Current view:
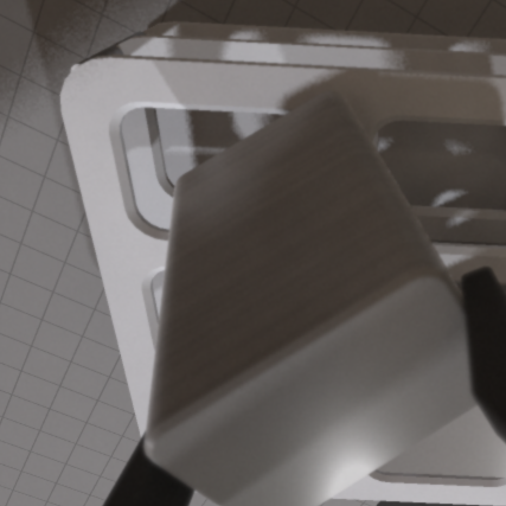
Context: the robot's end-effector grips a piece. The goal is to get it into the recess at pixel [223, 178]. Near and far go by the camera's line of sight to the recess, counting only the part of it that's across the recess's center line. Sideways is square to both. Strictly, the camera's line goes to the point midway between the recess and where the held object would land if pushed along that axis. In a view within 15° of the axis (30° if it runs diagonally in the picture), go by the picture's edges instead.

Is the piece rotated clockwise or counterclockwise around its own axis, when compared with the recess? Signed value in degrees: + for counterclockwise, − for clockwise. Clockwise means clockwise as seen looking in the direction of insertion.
29

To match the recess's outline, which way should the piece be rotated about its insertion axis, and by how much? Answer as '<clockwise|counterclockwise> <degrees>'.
clockwise 29

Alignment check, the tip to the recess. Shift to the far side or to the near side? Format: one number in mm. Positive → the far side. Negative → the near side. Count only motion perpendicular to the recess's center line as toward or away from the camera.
14.2

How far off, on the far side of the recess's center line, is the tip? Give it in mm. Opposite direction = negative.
-14.2

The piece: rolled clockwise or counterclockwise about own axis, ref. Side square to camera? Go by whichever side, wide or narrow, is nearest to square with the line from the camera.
Counterclockwise

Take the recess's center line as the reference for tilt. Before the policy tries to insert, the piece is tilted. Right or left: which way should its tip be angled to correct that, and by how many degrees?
Right, 16 degrees

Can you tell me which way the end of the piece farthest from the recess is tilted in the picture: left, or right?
Right

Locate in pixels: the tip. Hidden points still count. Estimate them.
[287, 179]

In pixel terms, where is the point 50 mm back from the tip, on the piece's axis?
[318, 309]

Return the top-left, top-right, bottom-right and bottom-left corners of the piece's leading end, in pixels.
[171, 183], [334, 87], [389, 176], [244, 263]

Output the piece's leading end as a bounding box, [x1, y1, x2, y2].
[171, 87, 389, 263]

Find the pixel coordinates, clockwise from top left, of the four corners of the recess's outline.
[111, 107], [320, 118], [324, 242], [136, 233]

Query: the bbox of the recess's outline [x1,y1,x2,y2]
[111, 107, 324, 242]

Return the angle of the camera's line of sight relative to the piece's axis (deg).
29°

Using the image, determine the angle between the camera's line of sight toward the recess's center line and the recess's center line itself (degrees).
34°

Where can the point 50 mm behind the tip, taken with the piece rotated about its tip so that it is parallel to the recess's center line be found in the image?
[222, 316]

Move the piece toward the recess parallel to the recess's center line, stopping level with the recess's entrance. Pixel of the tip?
[294, 165]
